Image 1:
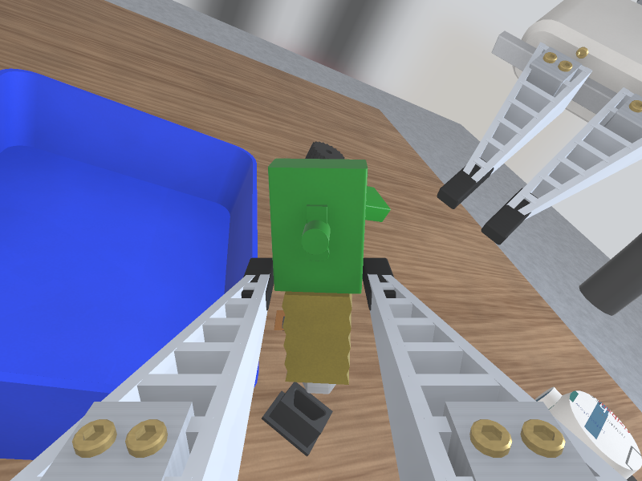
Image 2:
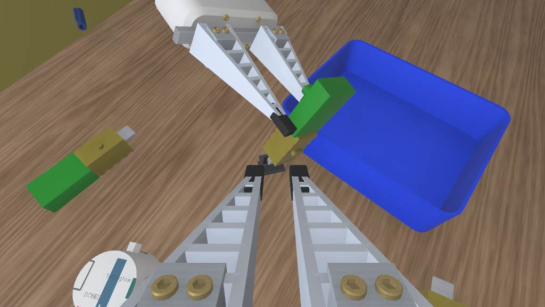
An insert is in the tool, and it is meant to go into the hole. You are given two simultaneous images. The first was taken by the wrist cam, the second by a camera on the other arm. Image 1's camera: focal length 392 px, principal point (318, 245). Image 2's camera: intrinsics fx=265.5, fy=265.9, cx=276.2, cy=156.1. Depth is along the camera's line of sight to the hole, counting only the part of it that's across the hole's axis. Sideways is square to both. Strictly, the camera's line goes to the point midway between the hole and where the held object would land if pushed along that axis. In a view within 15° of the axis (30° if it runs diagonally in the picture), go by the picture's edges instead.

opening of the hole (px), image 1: (307, 406)
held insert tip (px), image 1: (318, 388)
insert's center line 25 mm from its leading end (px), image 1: (318, 339)
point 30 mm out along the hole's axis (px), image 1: (340, 366)
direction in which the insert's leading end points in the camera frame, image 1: [0.00, 0.92, 0.40]
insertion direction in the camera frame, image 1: [-0.44, 0.72, 0.55]
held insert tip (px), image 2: (272, 160)
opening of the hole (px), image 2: (270, 158)
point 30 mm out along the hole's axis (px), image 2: (269, 141)
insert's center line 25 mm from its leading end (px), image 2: (285, 144)
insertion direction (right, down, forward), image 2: [0.01, 0.50, 0.86]
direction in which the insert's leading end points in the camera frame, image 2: [-0.46, 0.53, 0.71]
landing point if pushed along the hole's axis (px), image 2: (272, 163)
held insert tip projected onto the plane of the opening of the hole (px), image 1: (312, 396)
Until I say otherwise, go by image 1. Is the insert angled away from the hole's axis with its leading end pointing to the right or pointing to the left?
right
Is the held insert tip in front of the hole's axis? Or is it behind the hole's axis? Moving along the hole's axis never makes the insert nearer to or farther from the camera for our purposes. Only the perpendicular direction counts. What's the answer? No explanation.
behind
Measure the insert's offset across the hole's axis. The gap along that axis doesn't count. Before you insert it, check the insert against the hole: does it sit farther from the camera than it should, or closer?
Farther
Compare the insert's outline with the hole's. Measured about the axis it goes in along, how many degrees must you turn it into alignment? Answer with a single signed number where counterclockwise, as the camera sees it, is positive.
-20 degrees
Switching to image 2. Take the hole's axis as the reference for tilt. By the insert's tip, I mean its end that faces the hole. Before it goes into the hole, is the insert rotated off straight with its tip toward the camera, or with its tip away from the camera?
It's rotated with its tip toward the camera.
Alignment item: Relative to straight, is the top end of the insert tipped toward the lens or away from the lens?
The top end is tipped 4° away from the lens.
